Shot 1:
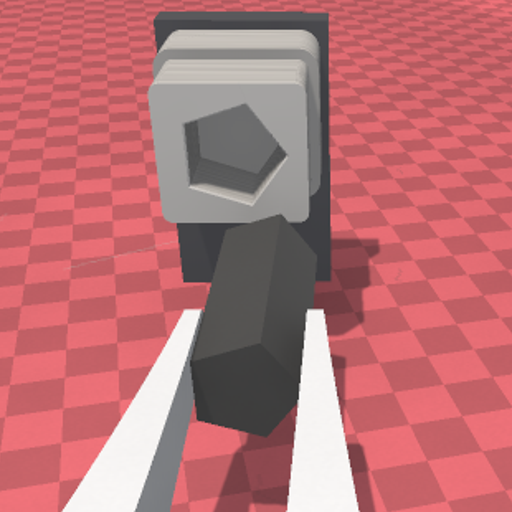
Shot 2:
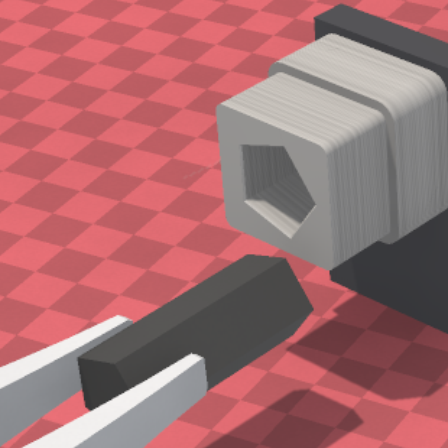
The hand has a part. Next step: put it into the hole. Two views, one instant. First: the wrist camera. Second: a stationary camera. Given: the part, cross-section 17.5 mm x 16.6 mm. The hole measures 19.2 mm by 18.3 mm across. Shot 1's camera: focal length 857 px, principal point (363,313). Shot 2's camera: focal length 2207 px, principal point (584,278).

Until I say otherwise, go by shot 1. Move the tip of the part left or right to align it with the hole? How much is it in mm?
10.0 mm left
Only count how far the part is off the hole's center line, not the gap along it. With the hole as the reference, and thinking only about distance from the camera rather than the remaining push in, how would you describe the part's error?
Further from the camera than the target
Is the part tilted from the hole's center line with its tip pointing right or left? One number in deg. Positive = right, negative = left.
0.9
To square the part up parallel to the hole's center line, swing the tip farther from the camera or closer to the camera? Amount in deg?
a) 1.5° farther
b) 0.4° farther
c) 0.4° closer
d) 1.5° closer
a
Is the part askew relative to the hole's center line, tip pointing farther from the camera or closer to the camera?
closer
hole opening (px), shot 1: (231,156)
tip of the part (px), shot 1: (268,255)
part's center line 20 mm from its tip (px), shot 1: (258,313)
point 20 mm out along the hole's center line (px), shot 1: (219,200)
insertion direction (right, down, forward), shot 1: [-0.03, -0.52, 0.85]
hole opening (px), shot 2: (274,187)
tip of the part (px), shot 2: (278,291)
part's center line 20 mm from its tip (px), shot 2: (199,341)
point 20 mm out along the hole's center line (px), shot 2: (197,232)
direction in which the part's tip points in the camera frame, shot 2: [0.62, -0.44, 0.65]
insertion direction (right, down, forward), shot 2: [0.60, -0.43, 0.67]
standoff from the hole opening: 7.1 mm
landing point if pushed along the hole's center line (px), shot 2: (304,275)
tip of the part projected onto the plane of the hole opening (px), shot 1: (270,238)
